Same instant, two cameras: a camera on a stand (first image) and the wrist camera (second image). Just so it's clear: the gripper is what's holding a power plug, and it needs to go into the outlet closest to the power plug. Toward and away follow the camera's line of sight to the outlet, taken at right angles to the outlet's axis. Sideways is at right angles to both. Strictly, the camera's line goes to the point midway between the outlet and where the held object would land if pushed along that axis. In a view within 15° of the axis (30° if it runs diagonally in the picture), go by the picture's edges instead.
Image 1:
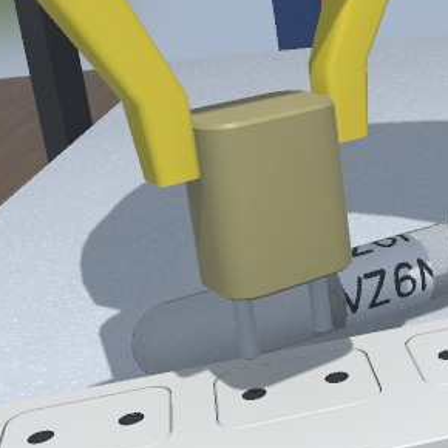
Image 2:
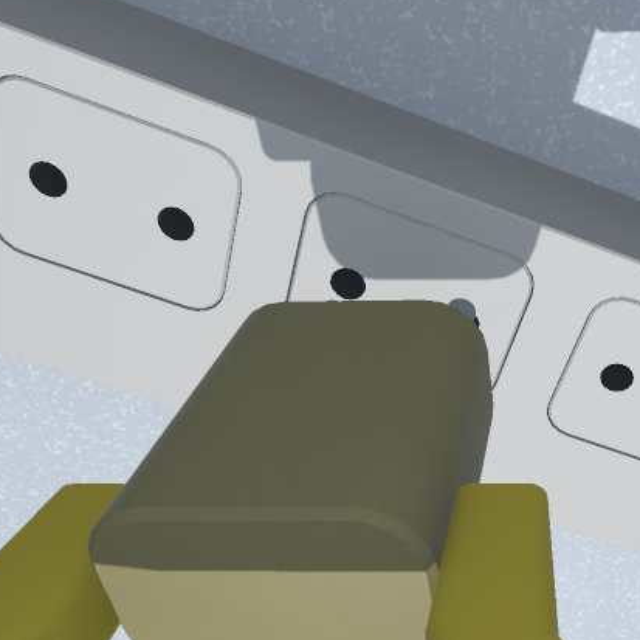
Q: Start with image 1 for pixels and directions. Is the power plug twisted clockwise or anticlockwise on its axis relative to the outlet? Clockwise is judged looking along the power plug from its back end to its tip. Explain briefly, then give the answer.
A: Across its tip, its midline runs from [242, 359] to [330, 327]
Matched to the outlet, that would run from [236, 352] to [337, 334]
So it's rolled about 23° anticlockwise
Answer: anticlockwise
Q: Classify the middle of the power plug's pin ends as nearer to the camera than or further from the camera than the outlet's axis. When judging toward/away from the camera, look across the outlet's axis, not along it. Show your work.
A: Image 1: tip at [287, 343], outlet at [295, 385]
Image 2: tip at [398, 310], outlet at [405, 304]
Let g be the gap along the axis, d the offset away from image 1's camera, and s the offset to the right in image 1
s ≈ -0.4 mm
In image 1 it looks 9.9 mm out along the axis: 0.9 g + 0.44 d = 9.9
In image 2 it looks 1.3 mm out along the axis: 0.52 g - 0.85 d - 0.05 s = 1.3
Solving: g = 9.0 mm, d = 4.0 mm
Answer: further
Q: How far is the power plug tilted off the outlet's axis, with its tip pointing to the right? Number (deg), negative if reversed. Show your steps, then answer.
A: Tip at [287, 343]
50 mm back along its center line: [258, 133]
If it were straight, that would be at [256, 134]
The difference has a component of 2.6 px to the right
At about 4.69 px/mm, that's 2.6 / 4.69 = 0.6 mm
Its back end leans asin(0.6 / 50) = 1° that way, so its tip points to the left
Answer: -1
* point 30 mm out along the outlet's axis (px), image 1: [277, 264]
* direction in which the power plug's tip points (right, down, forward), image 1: [0.07, 0.95, 0.29]
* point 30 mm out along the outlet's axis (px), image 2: [356, 414]
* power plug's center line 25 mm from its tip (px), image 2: [355, 409]
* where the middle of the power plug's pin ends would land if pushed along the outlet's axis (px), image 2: [411, 282]
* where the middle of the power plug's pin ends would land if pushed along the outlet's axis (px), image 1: [293, 378]
